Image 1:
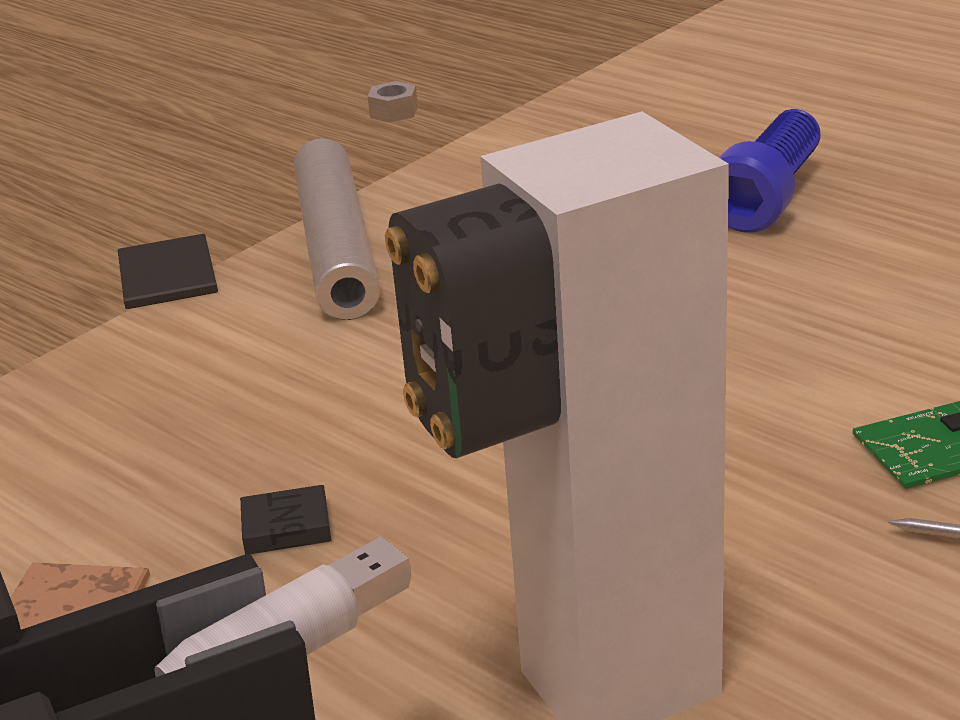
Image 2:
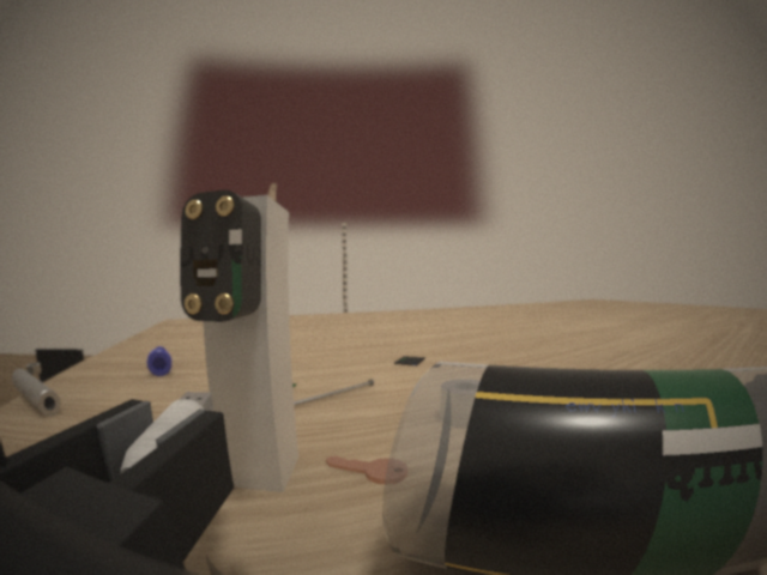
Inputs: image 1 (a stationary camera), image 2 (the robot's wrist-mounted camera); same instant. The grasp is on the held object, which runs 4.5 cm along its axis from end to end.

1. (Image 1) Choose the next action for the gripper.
Swing the held object's rear end 8° toward the top of the picture and 10° to the far side, pivoting on its leading end. Move the held object 30.1 mm toward the top of the picture and 22.8 mm to the near side. Then push it straight in.
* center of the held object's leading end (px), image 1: [398, 562]
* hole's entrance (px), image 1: [424, 361]
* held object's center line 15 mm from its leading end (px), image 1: [326, 603]
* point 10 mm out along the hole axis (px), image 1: [367, 380]
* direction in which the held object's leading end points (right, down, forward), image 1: [0.77, -0.38, 0.51]
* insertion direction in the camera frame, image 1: [0.89, -0.29, 0.35]
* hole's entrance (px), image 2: [205, 272]
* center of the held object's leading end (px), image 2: [200, 403]
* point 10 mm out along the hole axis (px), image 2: [188, 272]
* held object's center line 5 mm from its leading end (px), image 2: [195, 409]
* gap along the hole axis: 8.9 mm
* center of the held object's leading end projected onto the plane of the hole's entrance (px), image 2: [213, 394]
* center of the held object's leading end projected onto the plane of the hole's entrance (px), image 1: [444, 545]
